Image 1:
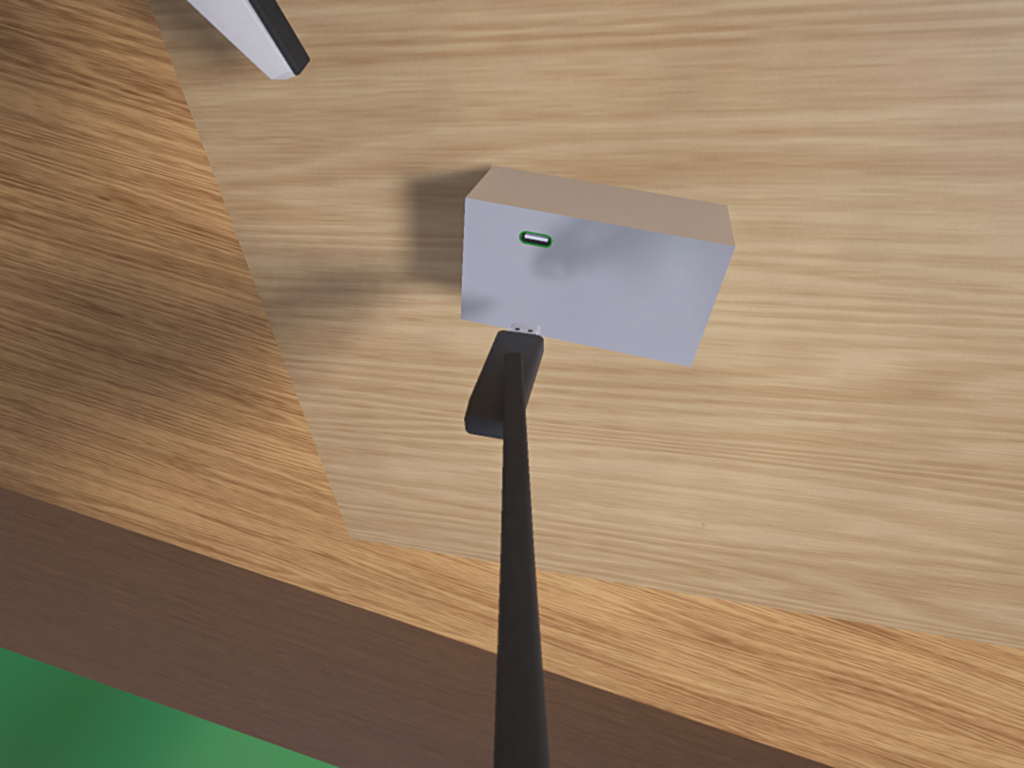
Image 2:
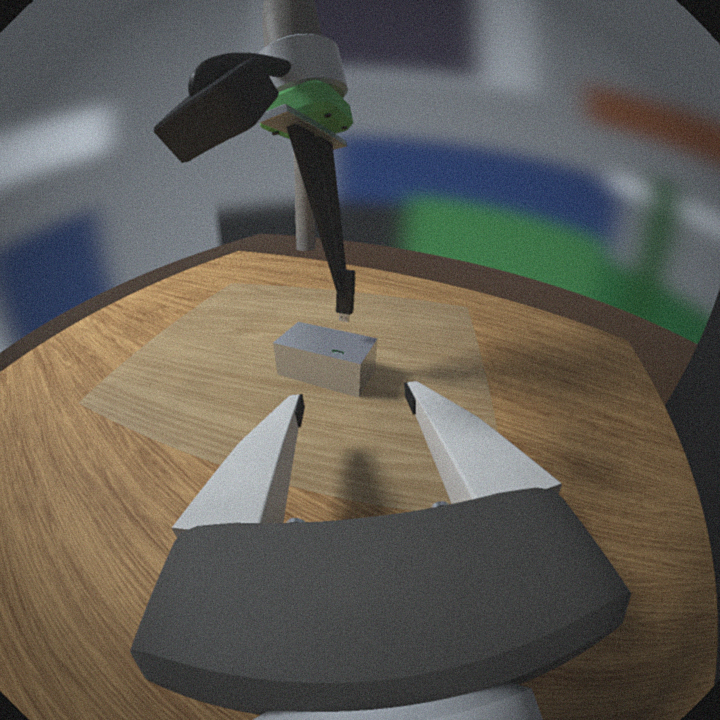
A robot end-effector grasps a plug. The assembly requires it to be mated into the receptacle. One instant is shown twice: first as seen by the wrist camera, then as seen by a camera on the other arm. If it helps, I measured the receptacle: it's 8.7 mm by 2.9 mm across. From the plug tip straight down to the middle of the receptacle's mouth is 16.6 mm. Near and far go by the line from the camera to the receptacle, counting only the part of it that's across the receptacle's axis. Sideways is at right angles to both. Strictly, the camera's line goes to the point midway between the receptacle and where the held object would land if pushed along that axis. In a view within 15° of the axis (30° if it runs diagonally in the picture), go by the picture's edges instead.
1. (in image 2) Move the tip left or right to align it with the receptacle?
Left
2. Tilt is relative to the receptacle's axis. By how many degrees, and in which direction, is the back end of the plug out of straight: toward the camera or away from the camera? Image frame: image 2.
5°, away from the camera
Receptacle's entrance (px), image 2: [337, 351]
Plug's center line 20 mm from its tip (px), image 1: [509, 372]
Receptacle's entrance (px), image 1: [535, 239]
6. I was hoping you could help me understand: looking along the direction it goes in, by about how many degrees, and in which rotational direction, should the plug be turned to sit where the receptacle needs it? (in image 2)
5° clockwise
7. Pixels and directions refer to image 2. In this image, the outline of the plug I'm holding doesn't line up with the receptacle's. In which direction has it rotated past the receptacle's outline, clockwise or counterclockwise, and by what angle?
Counterclockwise, 5°.
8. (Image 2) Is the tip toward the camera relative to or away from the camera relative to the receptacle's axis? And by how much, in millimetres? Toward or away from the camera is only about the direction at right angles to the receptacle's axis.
18.2 mm away
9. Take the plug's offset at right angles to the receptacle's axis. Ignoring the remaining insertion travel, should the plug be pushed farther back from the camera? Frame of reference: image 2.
No.
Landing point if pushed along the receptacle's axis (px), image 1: [537, 298]
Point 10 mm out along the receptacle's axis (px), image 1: [528, 253]
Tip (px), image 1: [526, 326]
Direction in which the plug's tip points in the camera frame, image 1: [0.23, -0.66, 0.71]
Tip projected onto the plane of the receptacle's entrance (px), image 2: [343, 339]
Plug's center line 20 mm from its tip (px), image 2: [345, 296]
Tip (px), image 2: [344, 321]
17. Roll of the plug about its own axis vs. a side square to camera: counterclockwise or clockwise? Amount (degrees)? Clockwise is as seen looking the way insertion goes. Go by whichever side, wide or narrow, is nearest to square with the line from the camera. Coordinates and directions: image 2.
Hard to tell from this view: somewhere between 26° clockwise and 14° counterclockwise. I'd look again from closer, or from another side.
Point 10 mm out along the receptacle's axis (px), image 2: [337, 340]
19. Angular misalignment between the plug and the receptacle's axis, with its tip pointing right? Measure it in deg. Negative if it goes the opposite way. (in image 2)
-2
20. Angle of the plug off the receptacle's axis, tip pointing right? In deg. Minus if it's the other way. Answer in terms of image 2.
-2
